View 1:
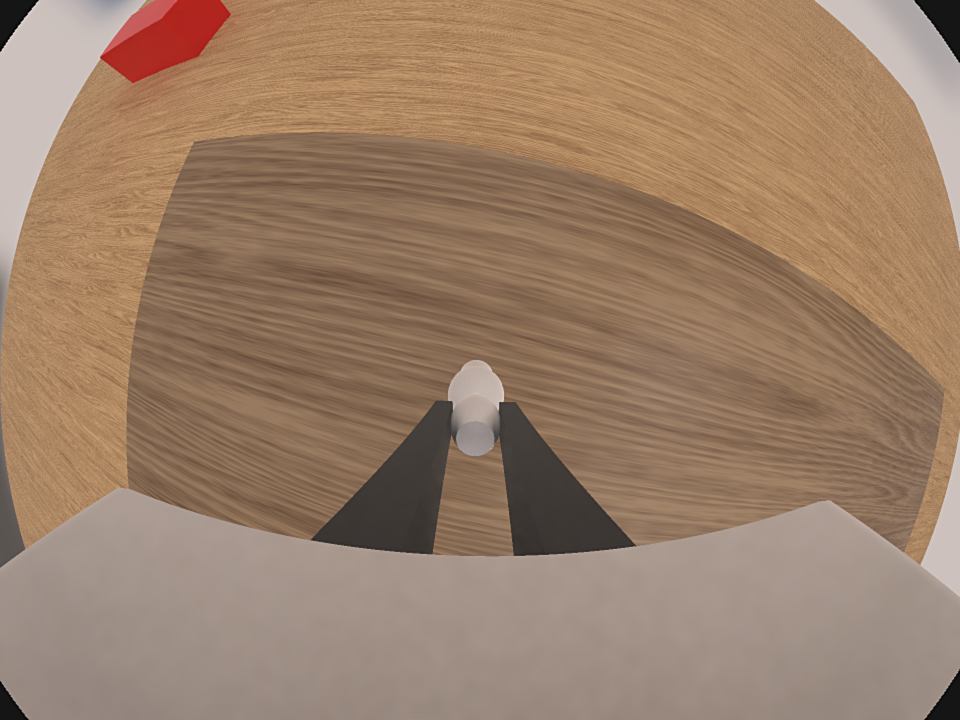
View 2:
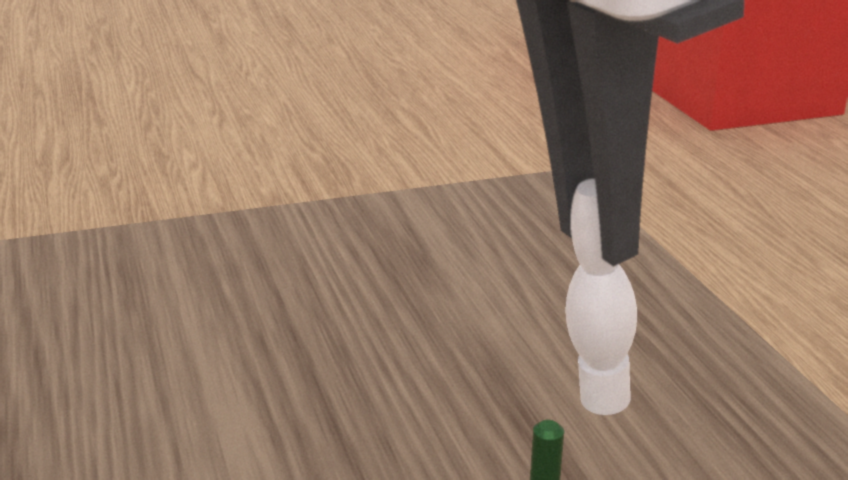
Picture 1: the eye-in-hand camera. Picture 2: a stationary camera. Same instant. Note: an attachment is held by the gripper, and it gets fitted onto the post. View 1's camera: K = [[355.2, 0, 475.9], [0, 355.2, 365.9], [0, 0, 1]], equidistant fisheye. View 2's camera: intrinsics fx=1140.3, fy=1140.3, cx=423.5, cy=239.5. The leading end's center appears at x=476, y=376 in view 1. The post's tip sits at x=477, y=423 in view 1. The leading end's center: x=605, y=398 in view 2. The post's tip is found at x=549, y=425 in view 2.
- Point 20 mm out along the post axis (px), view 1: x=477, y=430
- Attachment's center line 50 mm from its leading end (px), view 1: x=475, y=402
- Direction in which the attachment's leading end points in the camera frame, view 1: [0.00, -0.18, 0.98]
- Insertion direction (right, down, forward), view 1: [0.02, -0.01, 1.00]
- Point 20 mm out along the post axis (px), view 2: x=552, y=377
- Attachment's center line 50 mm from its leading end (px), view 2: x=599, y=286
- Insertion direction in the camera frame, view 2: [-0.01, 0.89, 0.46]
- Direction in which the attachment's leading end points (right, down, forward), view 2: [0.12, 0.83, 0.54]
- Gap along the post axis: 1.6 mm
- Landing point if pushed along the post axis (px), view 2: x=605, y=402
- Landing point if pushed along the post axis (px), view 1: x=476, y=376
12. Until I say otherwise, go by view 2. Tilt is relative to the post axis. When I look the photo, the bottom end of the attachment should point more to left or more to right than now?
left
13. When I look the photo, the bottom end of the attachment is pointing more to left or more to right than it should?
right
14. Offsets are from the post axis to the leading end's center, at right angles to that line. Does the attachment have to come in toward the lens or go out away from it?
in
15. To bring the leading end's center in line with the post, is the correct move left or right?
Left
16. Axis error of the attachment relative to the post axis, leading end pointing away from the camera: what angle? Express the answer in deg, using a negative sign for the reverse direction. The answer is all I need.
7
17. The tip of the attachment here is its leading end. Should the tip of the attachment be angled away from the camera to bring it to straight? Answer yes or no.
no
